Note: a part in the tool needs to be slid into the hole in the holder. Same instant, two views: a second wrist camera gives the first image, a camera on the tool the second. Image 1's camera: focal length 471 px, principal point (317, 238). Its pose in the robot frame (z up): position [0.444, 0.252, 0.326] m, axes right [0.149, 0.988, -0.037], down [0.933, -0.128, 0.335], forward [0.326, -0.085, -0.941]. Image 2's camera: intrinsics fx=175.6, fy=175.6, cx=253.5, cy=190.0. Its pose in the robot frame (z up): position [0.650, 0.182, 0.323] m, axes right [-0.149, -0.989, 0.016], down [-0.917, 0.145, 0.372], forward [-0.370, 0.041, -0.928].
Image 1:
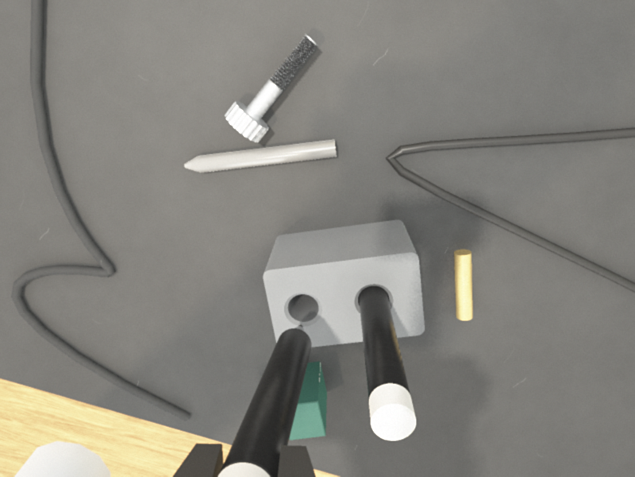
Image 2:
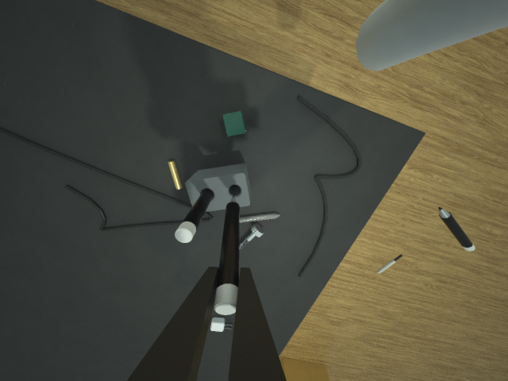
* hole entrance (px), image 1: (303, 309)

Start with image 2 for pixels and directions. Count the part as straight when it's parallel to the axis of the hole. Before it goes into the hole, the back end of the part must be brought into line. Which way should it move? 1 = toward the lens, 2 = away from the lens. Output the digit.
1

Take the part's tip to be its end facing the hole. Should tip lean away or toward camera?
away
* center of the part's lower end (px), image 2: (233, 195)

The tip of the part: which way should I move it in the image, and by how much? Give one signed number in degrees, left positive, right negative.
-5.0°
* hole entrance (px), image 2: (234, 191)
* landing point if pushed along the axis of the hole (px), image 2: (234, 190)

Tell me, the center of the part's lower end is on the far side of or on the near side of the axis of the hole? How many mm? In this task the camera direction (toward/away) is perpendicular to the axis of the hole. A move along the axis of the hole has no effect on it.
0 mm
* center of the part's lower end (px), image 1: (300, 326)
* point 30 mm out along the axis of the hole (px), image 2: (232, 200)
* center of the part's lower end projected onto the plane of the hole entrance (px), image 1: (303, 310)
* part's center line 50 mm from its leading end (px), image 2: (231, 222)
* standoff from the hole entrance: 17 mm
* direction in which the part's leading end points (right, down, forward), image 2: [-0.06, -0.53, 0.85]

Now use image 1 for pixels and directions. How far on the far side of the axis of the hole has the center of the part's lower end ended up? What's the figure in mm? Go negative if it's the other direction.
0

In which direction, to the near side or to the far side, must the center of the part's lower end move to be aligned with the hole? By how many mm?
0 mm
